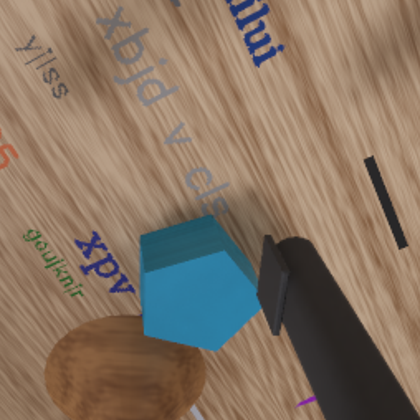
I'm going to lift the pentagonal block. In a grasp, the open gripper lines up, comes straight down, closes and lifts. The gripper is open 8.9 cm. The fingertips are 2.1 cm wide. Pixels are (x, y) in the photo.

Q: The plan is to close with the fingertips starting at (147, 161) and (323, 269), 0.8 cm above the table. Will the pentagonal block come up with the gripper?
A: No.
